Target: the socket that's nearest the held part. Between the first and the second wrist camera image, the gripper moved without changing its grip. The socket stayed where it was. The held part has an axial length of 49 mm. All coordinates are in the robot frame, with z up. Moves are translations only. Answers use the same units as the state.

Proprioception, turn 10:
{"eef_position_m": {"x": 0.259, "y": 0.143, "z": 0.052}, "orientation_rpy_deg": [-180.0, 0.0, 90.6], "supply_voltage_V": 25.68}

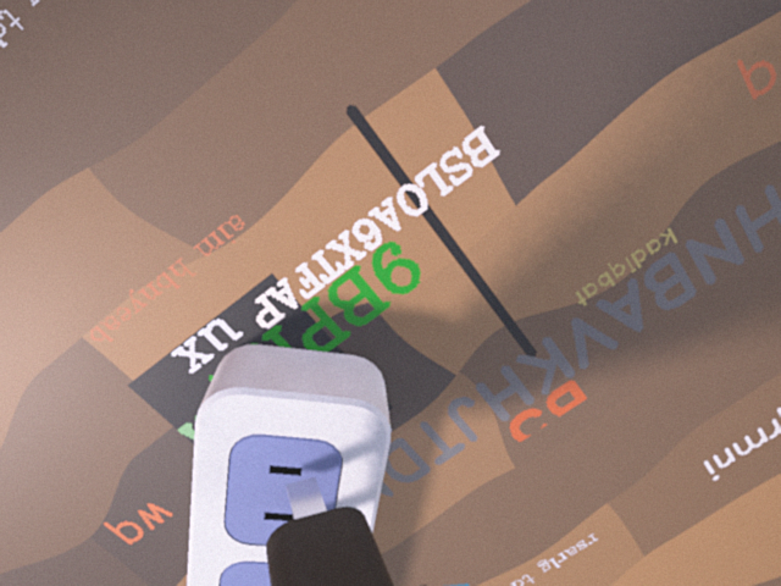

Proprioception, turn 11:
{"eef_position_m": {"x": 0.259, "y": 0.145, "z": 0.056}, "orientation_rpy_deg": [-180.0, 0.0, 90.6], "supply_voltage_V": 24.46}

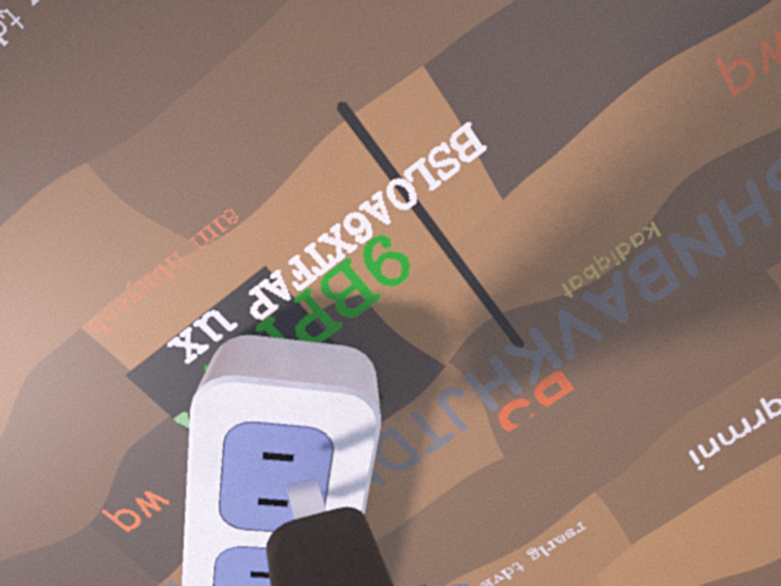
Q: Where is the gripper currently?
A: {"x": 0.259, "y": 0.145, "z": 0.056}
